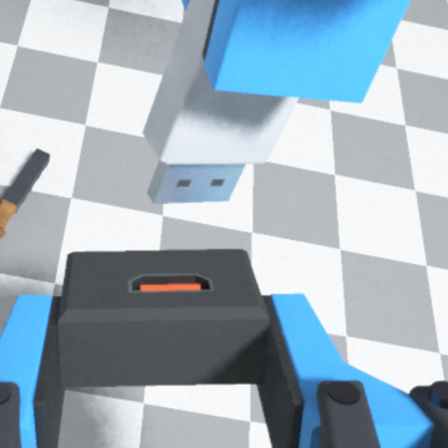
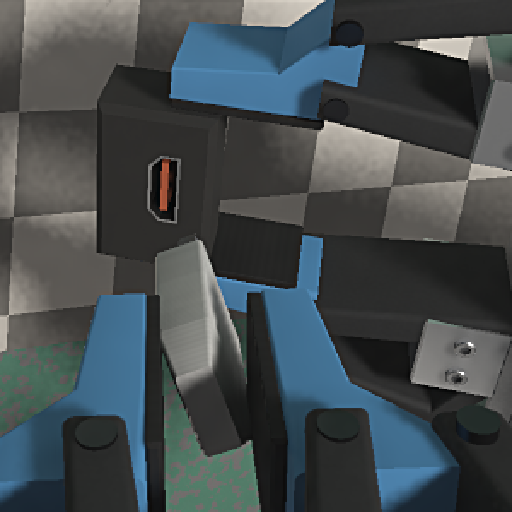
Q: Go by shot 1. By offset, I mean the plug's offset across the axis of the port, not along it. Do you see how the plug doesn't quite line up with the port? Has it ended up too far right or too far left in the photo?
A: It's ended up too far right.
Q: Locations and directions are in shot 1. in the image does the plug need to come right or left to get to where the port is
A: left
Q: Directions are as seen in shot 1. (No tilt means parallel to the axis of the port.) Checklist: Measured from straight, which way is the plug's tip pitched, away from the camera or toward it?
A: The tip is pitched 10° away from the camera.
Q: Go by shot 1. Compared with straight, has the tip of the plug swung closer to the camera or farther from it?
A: farther
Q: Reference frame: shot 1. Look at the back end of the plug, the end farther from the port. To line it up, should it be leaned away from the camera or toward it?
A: Away
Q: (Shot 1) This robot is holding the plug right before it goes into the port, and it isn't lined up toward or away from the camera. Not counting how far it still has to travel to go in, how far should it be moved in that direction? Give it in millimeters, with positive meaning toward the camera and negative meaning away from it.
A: -10.4 mm
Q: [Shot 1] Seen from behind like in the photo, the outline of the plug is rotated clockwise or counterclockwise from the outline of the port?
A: counterclockwise
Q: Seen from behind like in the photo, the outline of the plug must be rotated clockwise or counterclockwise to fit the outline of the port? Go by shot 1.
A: clockwise
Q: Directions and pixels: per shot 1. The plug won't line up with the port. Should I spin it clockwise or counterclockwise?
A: Spin it 24° clockwise.
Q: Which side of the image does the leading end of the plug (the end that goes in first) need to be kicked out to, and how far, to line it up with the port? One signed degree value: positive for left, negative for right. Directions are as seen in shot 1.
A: -18°
